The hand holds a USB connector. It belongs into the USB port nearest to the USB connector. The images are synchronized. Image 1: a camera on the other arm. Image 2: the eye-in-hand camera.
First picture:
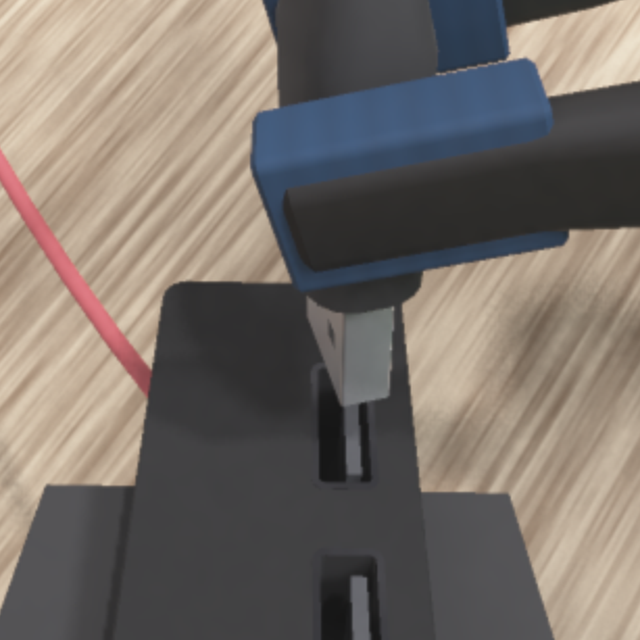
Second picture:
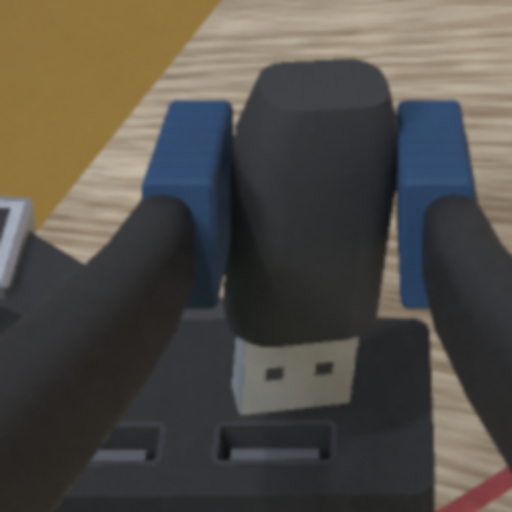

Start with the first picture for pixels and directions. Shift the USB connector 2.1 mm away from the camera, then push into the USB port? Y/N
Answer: No. That move goes the wrong way. Swing the USB connector's back end 2.5° right and 7.0° towards the camera, pivoting on its tip. Roll it 14.7° clockwise, as seen from its back end. Shift the USB connector 2.1 mm towards the camera. Then push it straight in.

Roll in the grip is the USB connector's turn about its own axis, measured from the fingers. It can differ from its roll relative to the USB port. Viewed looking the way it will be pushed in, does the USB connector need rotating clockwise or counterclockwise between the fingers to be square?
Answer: clockwise
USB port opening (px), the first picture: (343, 422)
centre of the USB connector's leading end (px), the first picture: (346, 354)
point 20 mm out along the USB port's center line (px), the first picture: (355, 281)
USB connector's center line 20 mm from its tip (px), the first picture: (350, 179)
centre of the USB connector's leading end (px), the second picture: (290, 394)
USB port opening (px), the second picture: (274, 442)
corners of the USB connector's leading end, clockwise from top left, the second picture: (231, 385), (340, 373), (350, 403), (239, 416)
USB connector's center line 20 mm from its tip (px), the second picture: (306, 251)
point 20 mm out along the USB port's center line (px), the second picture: (263, 310)
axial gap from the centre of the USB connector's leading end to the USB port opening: 7.5 mm
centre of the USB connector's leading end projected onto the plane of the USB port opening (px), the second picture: (294, 442)
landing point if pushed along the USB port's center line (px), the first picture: (342, 403)

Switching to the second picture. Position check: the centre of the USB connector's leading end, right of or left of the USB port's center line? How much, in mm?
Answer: 2.1 mm right

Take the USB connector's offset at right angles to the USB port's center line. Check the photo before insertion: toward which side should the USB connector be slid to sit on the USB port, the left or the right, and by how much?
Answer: The left, 2.1 mm
